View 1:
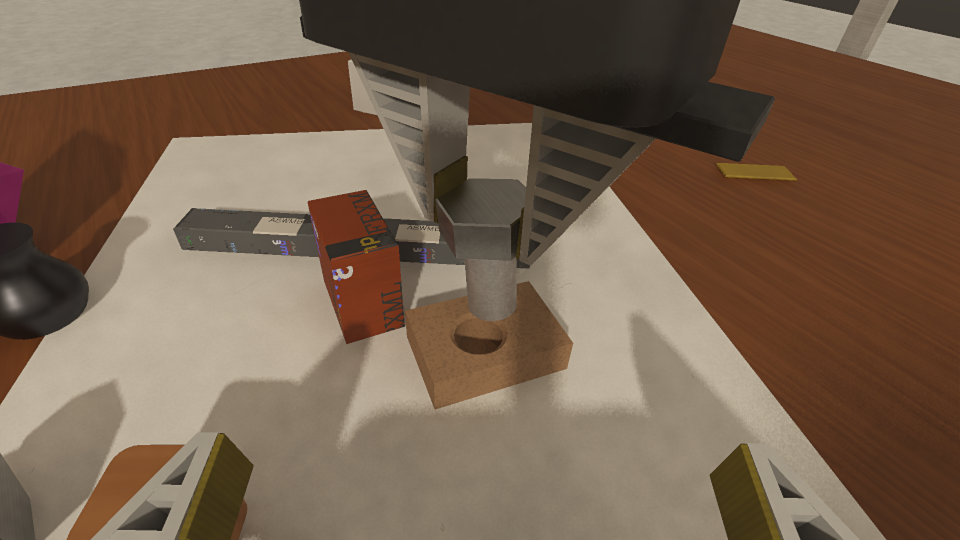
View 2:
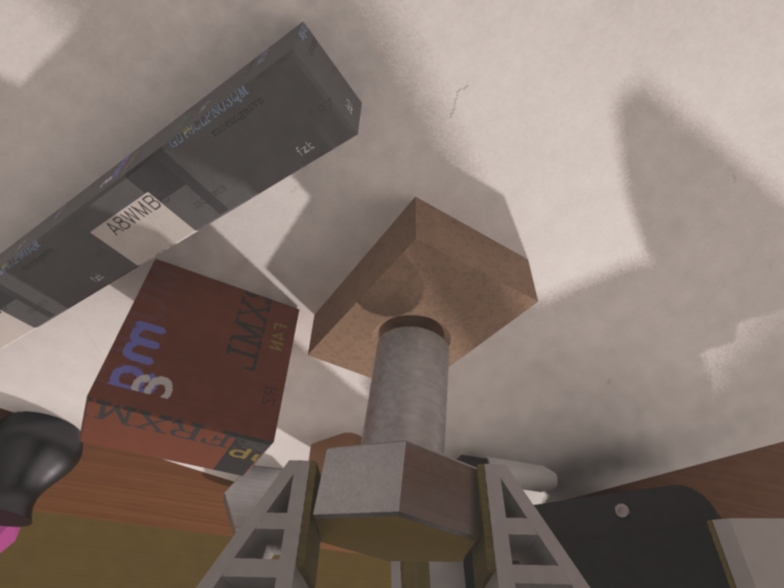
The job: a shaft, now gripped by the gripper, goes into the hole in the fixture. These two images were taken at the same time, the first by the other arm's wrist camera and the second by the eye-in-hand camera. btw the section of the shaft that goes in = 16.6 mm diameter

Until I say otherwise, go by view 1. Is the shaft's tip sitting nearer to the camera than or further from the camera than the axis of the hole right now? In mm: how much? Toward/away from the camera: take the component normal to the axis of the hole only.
6.1 mm further
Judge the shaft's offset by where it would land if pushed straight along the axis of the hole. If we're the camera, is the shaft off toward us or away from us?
away from us
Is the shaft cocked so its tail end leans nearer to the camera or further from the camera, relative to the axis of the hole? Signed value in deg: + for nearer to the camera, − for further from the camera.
-2
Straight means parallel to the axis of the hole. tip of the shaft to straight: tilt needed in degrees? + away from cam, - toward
+2°
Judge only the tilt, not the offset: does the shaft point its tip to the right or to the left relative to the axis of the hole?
Right
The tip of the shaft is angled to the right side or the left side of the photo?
It is angled to the right side.
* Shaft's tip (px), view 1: (492, 306)
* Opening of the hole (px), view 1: (478, 332)
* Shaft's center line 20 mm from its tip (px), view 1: (490, 259)
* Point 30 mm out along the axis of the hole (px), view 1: (482, 264)
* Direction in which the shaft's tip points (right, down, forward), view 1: [0.05, 0.79, 0.61]
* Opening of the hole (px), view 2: (411, 340)
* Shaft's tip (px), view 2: (413, 345)
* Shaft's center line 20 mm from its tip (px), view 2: (404, 425)
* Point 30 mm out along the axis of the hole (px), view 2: (411, 455)
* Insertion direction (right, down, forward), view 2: [0.02, -0.74, 0.67]
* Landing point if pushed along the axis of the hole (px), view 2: (413, 322)
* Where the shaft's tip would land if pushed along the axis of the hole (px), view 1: (491, 320)
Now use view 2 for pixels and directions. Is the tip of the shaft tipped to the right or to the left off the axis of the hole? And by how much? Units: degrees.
5° right
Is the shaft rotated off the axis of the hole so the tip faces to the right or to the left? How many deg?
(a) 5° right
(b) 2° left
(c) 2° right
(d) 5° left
a
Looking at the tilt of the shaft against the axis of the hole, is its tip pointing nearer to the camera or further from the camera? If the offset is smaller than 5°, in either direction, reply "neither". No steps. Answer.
neither
